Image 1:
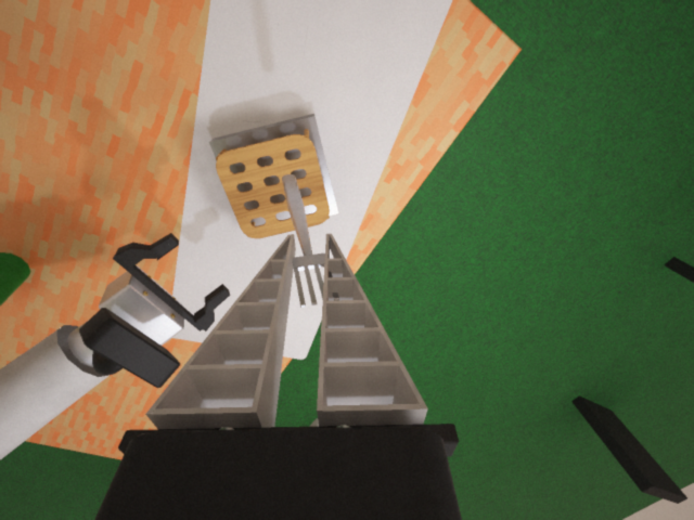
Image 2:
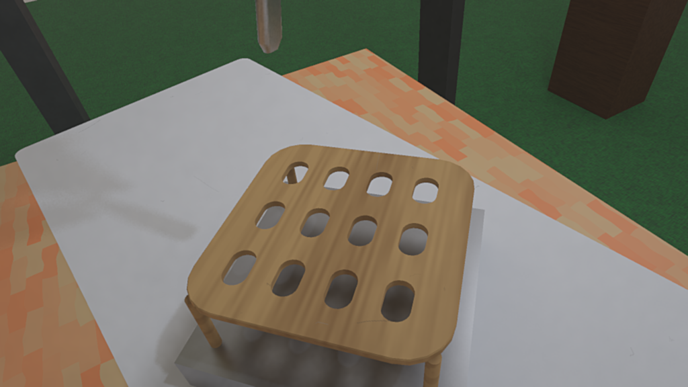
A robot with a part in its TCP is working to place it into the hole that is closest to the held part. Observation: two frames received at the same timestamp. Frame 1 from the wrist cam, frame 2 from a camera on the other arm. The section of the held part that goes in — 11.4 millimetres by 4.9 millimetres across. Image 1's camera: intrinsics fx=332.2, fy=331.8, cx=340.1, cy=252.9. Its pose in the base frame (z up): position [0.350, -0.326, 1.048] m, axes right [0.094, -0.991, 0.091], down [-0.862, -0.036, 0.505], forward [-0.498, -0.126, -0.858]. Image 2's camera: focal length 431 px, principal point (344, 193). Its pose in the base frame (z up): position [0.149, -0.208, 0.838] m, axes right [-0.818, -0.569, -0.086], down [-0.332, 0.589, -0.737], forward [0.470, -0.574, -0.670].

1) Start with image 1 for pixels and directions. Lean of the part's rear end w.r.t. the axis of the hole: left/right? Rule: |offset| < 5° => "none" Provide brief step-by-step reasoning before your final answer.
Leading end at (288, 176)
50 mm back along its center line: (294, 202)
If it were straight, that would be at (285, 197)
The difference has a component of 9.4 px right
At about 1.41 px/mm, that's 9.4 / 1.41 = 6.7 mm
Its rear end leans asin(6.7 / 50) = 8° that way, so its leading end points left
Answer: right
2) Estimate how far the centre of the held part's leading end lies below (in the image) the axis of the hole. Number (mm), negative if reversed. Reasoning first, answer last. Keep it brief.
Leading end at (288, 176), hole at (292, 154)
Gap along the axis ≈ 61.1 mm
Pushed straight in, it lands at (290, 157)
Its miss has a component of 2.4 px down in the image
Scale that way ≈ 1.02 px/mm
Offset = 2.4 / 1.02 = 2.4 mm
Answer: 2.4
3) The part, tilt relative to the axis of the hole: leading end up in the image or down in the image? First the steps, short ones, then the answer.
Leading end at (288, 176)
50 mm back along its center line: (294, 202)
If it were straight, that would be at (285, 197)
The difference has a component of 5.6 px down in the image
At about 1.33 px/mm, that's 5.6 / 1.33 = 4.2 mm
Its rear end leans asin(4.2 / 50) = 5° that way, so its leading end points up in the image
Answer: up
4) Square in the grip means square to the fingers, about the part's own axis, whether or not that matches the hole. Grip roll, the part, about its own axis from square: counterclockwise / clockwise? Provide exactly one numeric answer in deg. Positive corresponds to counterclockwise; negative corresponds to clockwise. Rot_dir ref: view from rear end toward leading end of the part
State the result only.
0
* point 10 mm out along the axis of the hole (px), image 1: (292, 157)
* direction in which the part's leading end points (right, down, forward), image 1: [-0.22, -0.57, 0.79]
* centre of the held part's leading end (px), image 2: (270, 50)
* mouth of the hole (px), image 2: (295, 172)
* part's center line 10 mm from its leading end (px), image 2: (269, 22)
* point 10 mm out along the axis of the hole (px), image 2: (291, 155)
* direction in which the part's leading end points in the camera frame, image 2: [-0.05, 0.79, 0.62]
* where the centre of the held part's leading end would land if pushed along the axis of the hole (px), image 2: (297, 176)
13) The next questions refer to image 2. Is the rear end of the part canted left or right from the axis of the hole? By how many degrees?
right, 9°
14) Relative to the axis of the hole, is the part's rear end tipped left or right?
right
